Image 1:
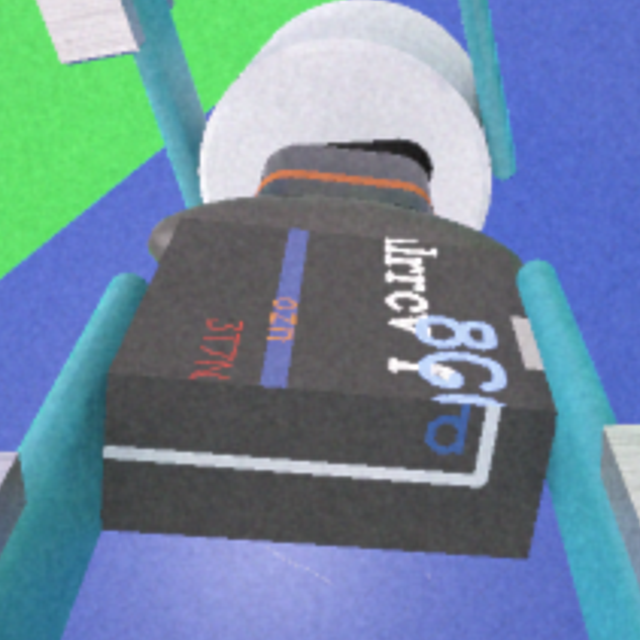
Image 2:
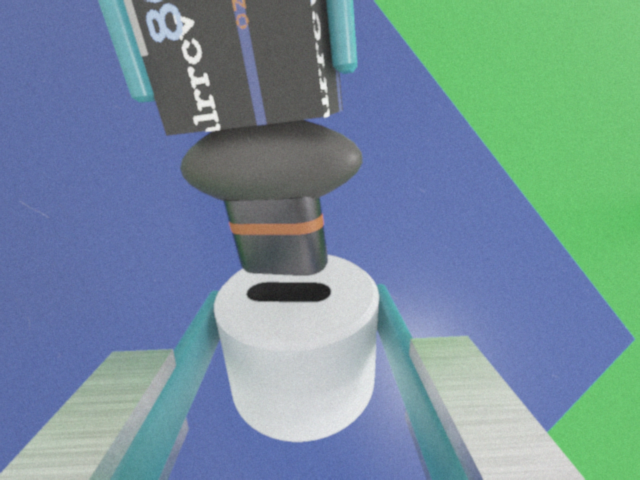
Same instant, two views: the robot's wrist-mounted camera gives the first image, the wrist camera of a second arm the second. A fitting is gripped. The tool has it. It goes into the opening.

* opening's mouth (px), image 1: [355, 172]
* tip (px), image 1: [346, 179]
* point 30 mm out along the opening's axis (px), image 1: [336, 235]
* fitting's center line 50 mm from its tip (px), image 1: [338, 312]
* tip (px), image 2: [284, 265]
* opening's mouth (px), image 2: [288, 291]
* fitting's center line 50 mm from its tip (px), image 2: [251, 103]
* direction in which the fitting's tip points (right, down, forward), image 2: [0.13, 0.90, 0.41]
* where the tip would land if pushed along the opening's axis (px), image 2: [287, 297]
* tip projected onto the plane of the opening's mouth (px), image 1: [354, 156]
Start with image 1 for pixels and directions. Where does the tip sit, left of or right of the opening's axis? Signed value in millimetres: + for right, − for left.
-1.2
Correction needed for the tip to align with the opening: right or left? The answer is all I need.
right
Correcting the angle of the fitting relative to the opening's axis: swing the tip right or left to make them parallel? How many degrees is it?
right, 5.0 degrees
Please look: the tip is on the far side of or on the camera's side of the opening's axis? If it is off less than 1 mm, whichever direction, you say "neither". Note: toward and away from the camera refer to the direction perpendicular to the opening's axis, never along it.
camera's side
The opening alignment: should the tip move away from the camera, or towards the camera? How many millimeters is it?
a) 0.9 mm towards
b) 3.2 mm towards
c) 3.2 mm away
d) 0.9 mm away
c
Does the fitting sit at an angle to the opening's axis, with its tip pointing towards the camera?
no
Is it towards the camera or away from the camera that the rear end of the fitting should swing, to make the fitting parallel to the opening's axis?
away
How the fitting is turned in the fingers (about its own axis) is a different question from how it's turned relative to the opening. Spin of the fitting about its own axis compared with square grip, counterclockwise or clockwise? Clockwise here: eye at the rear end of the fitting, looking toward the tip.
clockwise
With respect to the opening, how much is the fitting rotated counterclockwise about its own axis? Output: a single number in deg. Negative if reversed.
-12.8
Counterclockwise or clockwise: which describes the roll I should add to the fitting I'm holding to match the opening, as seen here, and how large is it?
Counterclockwise, 12.8°.
